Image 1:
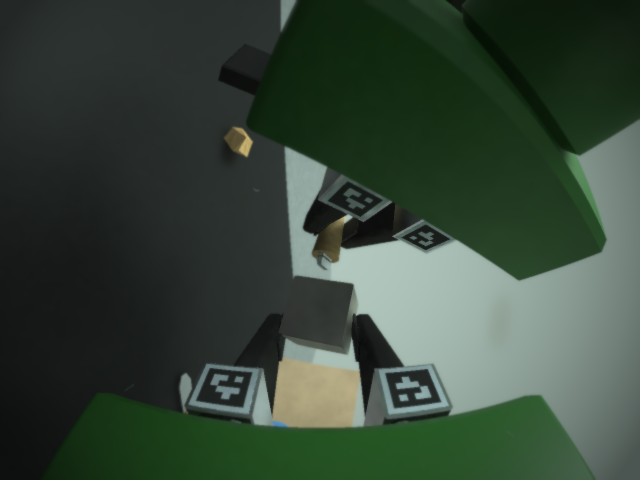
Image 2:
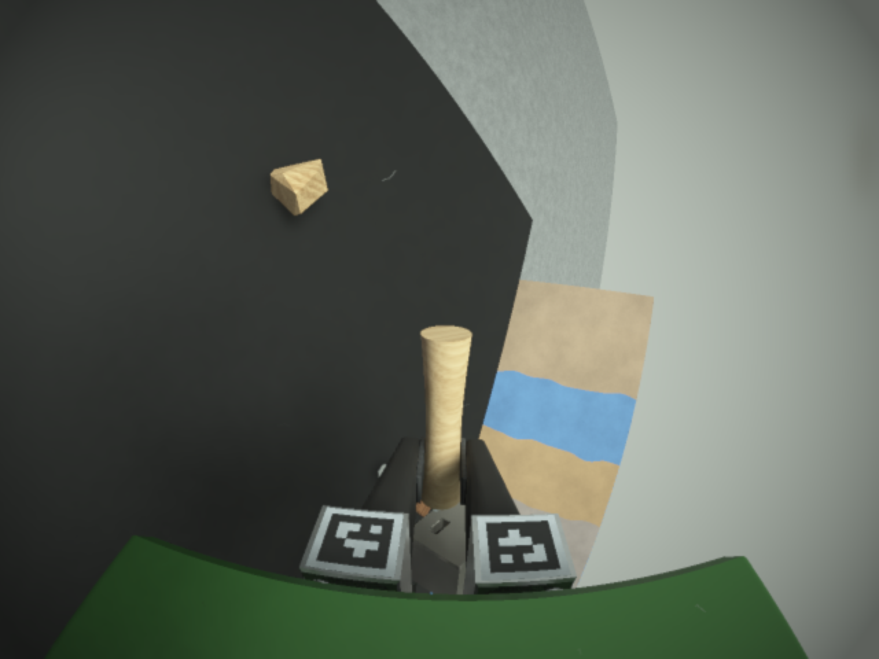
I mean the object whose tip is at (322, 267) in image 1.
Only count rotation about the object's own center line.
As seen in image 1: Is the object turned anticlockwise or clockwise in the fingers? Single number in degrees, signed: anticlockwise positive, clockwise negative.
-30
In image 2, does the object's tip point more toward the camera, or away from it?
Away
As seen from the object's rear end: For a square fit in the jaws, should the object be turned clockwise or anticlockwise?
Clockwise
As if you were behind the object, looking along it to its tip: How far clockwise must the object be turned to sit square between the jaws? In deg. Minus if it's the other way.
30
